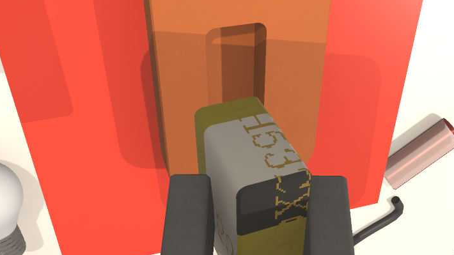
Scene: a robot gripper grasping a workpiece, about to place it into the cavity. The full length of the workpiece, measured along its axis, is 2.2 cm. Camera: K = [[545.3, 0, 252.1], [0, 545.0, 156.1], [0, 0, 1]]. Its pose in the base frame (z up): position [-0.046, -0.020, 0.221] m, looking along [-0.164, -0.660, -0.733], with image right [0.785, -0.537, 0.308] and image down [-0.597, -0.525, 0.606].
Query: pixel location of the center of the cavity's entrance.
(236, 88)
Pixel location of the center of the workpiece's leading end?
(228, 163)
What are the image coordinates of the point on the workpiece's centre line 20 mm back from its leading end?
(268, 237)
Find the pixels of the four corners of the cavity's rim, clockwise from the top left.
(204, 29), (267, 21), (263, 137), (209, 147)
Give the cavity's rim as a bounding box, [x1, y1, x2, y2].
[204, 21, 267, 147]
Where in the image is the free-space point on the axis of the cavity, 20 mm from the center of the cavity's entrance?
(266, 141)
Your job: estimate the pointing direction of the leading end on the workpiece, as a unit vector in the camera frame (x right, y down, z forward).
[-0.37, -0.60, 0.71]
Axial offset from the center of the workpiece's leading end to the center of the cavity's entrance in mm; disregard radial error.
21.7 mm
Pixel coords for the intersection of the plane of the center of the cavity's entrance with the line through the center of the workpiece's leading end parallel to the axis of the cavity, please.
(201, 102)
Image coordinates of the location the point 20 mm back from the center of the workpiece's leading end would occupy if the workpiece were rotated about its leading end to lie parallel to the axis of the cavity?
(261, 238)
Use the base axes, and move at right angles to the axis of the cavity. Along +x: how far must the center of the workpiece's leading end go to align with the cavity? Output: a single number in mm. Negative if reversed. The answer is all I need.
7.9
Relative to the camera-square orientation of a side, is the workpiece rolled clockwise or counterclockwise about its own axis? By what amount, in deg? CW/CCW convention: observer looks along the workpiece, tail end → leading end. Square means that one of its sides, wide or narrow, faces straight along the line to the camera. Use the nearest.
Clockwise, 20°
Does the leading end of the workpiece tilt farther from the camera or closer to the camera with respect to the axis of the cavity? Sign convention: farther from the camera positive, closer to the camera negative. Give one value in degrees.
-2
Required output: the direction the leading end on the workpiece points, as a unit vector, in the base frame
[-0.04, 0.05, -1.00]
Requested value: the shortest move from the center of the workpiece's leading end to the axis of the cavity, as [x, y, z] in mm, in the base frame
[7.9, -2.9, 0.0]
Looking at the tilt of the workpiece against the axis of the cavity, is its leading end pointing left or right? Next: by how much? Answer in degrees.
Left, 3°
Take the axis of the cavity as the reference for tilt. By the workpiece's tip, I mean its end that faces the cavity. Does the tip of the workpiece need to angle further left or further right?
Further right
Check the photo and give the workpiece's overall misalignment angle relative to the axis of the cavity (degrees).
4°
